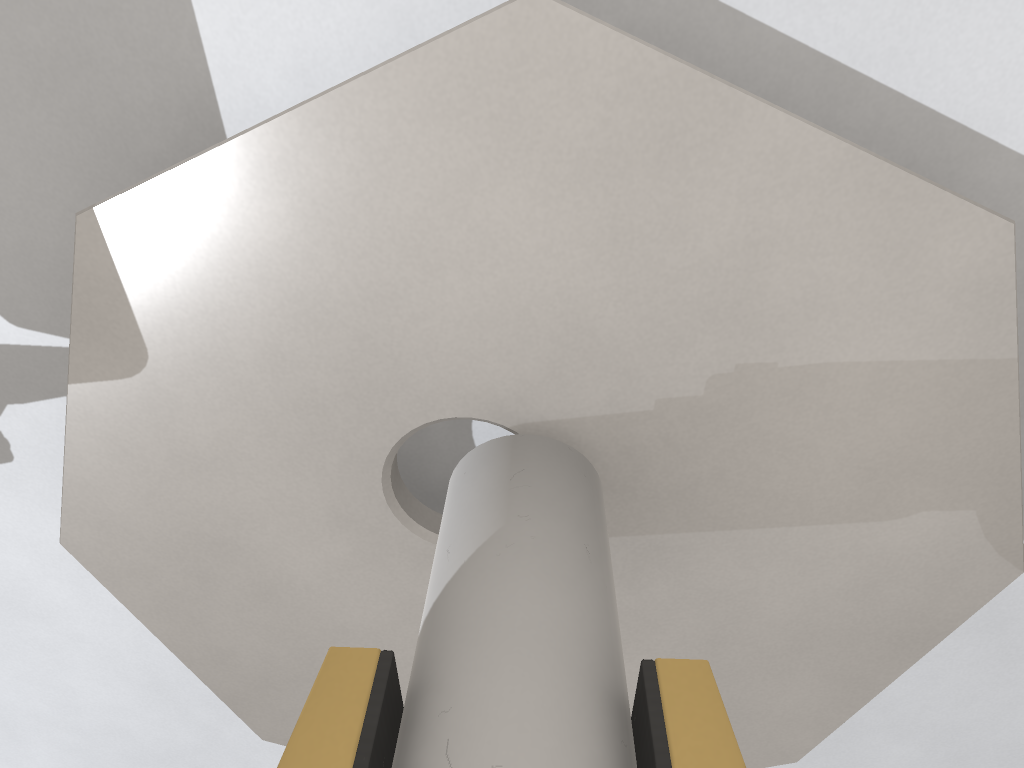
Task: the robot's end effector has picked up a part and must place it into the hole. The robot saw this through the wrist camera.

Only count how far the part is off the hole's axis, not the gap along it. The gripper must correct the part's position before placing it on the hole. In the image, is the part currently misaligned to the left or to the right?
To the right

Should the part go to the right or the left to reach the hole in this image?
The left

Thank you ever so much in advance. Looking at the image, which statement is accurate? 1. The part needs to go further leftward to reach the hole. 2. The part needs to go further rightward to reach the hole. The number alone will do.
1

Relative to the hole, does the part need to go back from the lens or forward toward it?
Back from the lens, 2 mm.

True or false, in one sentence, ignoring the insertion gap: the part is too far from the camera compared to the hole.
False, it is not too far from the camera.

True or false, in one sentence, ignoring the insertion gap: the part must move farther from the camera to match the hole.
True, it must move farther from the camera.
